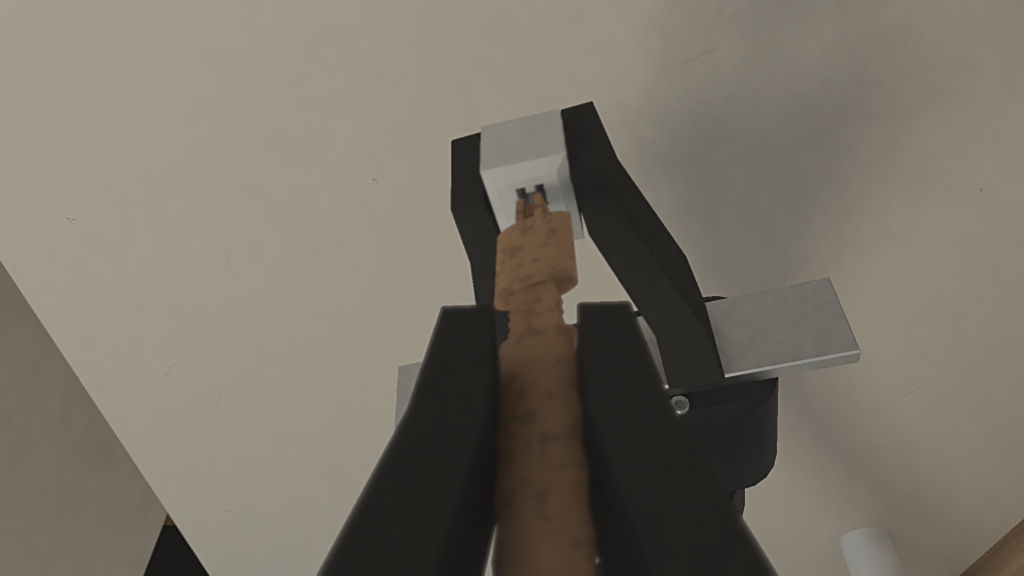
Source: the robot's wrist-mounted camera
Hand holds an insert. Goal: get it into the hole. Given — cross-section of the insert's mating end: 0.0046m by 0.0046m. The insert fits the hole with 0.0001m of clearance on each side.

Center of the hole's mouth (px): [532, 197]
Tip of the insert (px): [533, 206]
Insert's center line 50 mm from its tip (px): [539, 434]
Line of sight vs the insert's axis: 31 degrees
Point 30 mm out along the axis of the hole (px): [540, 328]
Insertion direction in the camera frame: [-0.02, -0.72, 0.69]
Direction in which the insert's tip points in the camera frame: [0.01, -0.62, 0.79]
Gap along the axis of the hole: 2.5 mm
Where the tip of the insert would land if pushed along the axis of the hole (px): [532, 197]
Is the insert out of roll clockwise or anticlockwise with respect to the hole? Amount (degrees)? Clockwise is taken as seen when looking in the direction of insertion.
Anticlockwise, 9 degrees
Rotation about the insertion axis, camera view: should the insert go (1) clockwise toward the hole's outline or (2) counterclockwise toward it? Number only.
1
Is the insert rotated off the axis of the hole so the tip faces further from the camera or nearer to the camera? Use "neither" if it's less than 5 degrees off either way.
Further
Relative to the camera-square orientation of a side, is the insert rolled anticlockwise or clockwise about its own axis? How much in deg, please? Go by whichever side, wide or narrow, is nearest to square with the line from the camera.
Anticlockwise, 21 degrees
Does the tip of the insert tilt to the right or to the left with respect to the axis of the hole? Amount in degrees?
Right, 1 degree
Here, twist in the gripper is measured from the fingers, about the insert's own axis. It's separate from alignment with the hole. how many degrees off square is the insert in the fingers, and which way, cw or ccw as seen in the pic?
21° ccw
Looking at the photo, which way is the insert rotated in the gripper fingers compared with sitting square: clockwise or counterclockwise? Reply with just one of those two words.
counterclockwise
